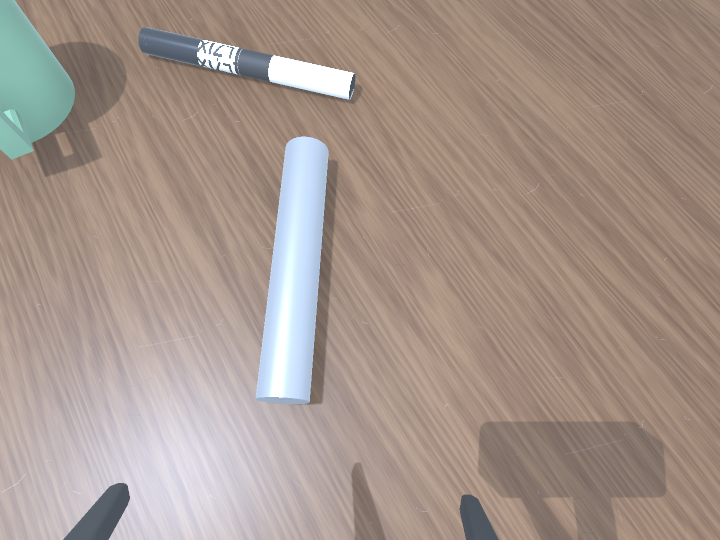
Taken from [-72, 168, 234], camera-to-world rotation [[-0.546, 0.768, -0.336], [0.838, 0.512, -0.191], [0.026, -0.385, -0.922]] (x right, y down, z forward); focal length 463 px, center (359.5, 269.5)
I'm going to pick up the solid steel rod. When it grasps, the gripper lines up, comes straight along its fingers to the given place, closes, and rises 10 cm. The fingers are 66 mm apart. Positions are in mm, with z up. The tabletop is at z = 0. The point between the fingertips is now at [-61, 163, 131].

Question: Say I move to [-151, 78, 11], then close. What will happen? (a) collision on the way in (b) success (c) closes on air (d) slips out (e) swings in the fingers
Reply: b

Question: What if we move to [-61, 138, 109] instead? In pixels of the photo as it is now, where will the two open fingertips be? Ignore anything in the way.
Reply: [93, 427] and [354, 436]

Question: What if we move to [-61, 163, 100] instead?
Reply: [180, 485] and [433, 493]

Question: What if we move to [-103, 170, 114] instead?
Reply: [294, 354] and [546, 363]
